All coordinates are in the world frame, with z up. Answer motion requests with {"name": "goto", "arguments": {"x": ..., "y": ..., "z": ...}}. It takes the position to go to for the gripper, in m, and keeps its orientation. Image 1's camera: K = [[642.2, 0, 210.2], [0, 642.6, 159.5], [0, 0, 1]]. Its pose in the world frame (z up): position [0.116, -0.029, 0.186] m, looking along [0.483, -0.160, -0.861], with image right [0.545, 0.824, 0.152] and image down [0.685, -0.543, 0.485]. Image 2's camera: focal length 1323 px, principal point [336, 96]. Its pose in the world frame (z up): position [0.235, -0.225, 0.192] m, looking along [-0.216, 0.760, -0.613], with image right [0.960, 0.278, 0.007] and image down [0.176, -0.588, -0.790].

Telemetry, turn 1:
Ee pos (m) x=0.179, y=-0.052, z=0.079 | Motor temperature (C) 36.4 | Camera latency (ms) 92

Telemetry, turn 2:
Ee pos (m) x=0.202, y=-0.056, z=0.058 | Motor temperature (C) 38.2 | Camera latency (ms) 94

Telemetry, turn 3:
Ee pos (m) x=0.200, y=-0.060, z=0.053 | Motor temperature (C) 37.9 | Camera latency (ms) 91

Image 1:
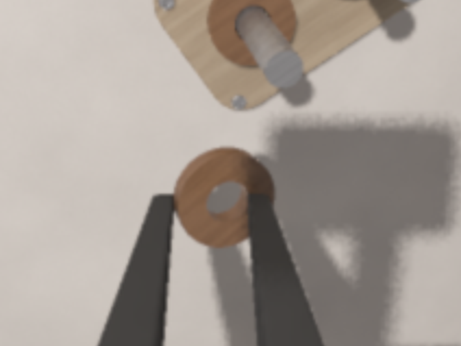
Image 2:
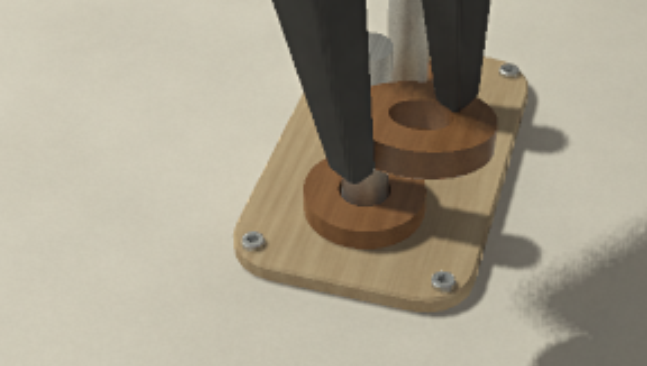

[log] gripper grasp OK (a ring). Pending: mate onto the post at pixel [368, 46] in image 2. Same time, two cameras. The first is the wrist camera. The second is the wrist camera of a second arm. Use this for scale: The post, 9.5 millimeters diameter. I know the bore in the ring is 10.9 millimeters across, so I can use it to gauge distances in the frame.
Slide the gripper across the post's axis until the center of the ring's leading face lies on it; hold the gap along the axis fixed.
{"name": "goto", "arguments": {"x": 0.183, "y": -0.030, "z": 0.053}}
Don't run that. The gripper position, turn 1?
x=0.179, y=-0.052, z=0.079
